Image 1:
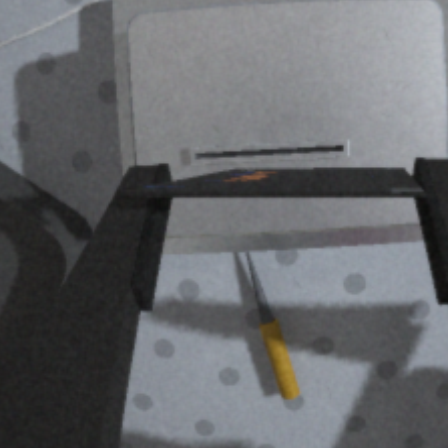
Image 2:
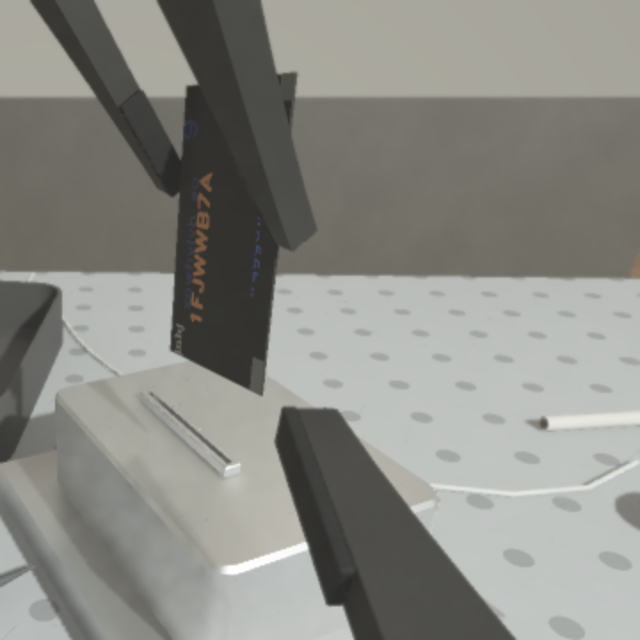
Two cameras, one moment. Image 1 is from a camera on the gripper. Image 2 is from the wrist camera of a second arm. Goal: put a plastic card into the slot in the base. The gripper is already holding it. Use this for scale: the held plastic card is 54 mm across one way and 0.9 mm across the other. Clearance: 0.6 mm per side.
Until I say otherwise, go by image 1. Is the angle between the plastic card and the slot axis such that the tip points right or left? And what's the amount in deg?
right, 9°

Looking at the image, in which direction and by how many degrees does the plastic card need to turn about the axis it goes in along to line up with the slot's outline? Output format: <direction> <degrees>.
counterclockwise 2

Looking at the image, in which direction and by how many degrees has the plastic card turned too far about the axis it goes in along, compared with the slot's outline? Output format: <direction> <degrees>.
clockwise 2

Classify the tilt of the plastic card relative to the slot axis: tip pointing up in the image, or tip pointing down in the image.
down
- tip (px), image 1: [318, 169]
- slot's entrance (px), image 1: [268, 152]
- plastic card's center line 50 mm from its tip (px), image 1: [294, 180]
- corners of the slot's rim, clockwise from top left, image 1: [195, 153], [342, 145], [342, 151], [195, 159]
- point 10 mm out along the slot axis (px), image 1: [267, 155]
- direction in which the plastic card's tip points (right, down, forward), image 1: [0.14, -0.04, 0.99]
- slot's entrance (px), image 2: [186, 424]
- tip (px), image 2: [211, 371]
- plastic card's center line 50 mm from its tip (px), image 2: [225, 211]
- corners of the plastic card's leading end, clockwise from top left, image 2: [171, 352], [173, 351], [260, 394], [257, 395]
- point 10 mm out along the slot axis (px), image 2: [188, 400]
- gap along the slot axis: 30 mm
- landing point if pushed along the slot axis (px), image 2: [204, 449]
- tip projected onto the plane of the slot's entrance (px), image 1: [314, 158]
